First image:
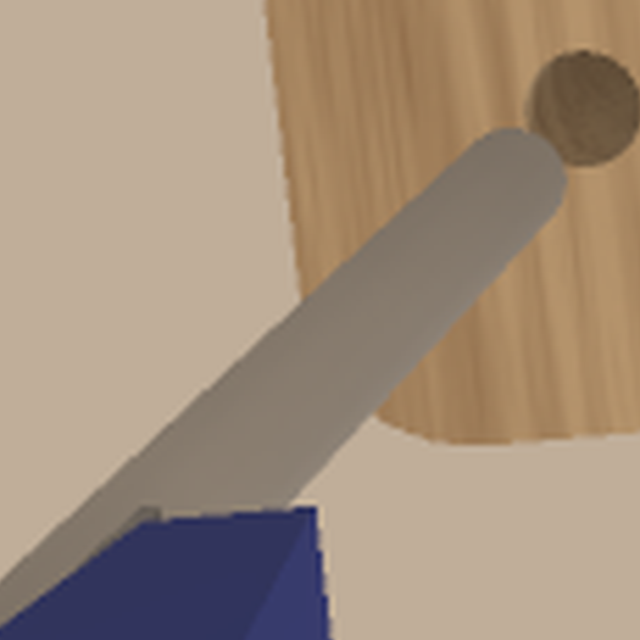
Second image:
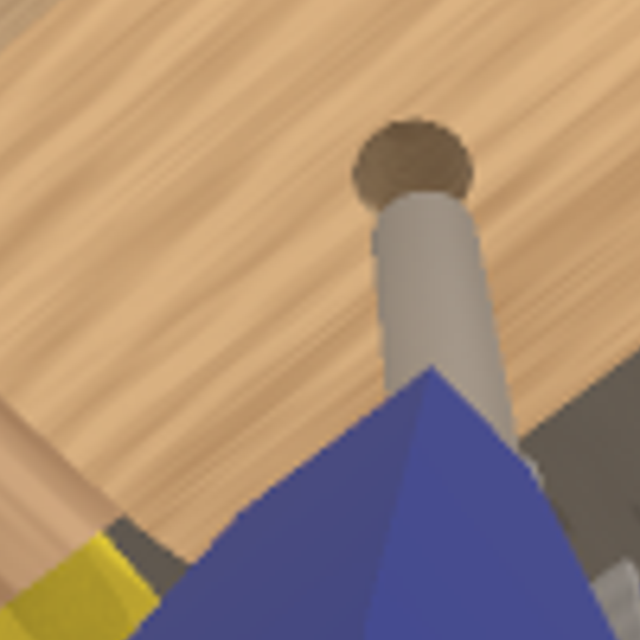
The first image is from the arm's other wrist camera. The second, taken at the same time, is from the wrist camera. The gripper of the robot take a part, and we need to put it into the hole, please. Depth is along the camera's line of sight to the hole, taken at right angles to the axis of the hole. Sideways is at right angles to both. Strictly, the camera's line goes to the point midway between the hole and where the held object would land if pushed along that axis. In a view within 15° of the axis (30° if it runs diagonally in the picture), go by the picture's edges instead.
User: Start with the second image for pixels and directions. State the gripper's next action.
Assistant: It's lined up and straight, so slide it straight in.
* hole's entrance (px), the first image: (583, 109)
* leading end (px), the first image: (512, 180)
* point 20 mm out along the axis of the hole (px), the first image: (409, 280)
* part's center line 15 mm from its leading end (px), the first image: (365, 328)
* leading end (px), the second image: (424, 239)
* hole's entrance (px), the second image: (412, 175)
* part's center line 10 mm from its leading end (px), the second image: (436, 322)
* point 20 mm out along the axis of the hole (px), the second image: (433, 333)
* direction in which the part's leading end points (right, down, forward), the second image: [-0.04, -0.38, 0.92]
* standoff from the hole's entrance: 8.9 mm
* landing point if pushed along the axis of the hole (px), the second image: (416, 174)
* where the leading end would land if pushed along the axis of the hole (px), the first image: (582, 111)
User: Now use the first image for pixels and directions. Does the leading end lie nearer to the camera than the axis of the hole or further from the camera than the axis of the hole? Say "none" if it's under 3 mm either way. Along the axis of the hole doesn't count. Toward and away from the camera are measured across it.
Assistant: none
